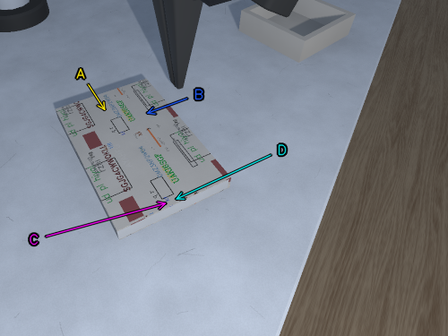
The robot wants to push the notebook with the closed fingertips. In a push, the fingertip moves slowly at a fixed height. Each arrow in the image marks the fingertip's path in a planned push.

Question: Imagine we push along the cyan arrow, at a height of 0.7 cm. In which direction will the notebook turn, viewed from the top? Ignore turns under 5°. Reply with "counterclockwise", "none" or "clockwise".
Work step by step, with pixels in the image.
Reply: The push goes from (270, 155) to (176, 198).
In the image, it goes mostly left.
The center of mass is at (135, 145).
The push's line passes below the center of mass.
Pushing left, below the center of mass, turns it clockwise.
Answer: clockwise
